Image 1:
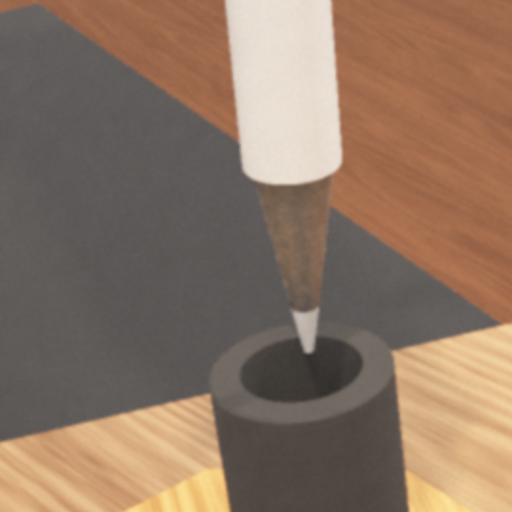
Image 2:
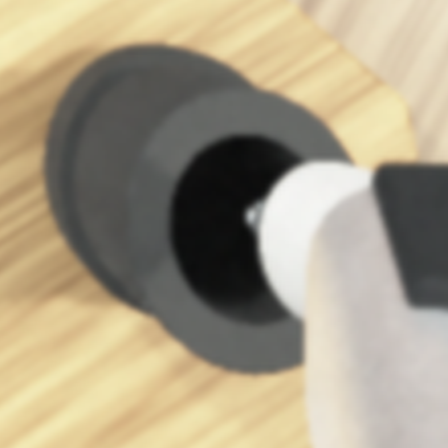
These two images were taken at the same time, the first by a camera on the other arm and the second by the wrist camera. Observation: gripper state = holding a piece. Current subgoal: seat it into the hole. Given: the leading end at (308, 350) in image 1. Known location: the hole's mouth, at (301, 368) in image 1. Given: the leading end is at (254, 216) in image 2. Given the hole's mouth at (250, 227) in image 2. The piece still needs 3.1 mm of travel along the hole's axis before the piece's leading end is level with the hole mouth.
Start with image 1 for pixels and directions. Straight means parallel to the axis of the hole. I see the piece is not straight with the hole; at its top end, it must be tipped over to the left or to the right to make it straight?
It must be tipped to the left.

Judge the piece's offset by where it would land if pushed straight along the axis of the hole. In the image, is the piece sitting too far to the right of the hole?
Yes

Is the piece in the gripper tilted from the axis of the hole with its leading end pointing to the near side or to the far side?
Far side

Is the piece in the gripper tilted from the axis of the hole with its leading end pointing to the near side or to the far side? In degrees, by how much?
2 deg to the far side
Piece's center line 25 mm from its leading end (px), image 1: (295, 202)
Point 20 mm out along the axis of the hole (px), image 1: (285, 251)
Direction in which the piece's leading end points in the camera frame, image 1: [0.04, 0.89, 0.45]
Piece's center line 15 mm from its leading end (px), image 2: (289, 229)
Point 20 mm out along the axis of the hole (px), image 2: (294, 255)
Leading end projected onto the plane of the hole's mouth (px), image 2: (248, 212)
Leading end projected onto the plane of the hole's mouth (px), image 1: (311, 368)

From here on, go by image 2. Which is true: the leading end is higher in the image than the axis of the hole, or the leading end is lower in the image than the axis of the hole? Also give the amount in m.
0.0015 m higher

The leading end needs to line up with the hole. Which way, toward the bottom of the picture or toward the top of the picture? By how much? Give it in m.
0.0015 m down
